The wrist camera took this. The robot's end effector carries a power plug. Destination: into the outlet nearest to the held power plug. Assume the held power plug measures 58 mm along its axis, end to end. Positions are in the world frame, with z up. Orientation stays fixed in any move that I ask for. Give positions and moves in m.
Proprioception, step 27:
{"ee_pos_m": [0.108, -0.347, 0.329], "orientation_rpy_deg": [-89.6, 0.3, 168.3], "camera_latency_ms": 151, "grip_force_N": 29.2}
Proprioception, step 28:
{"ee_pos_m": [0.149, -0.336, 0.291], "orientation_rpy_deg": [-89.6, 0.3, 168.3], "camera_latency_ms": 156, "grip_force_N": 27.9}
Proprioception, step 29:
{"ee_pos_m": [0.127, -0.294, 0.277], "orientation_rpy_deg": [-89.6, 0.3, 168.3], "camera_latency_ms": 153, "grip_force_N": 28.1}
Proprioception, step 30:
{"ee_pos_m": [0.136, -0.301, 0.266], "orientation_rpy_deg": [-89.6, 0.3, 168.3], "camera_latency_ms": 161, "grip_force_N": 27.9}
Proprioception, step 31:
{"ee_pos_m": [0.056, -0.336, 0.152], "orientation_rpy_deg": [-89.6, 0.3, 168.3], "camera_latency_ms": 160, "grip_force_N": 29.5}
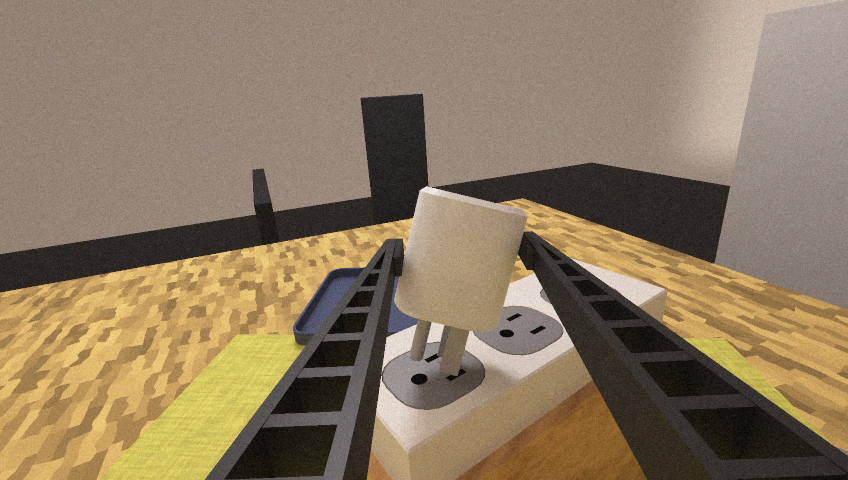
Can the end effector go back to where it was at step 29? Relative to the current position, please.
[0.071, 0.042, 0.125]
